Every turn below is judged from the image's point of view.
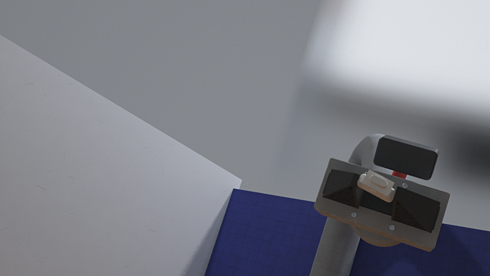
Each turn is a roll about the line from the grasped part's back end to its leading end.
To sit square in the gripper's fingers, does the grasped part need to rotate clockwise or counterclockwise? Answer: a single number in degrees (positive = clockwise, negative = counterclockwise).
-10
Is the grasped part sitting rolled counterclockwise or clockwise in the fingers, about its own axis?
Clockwise
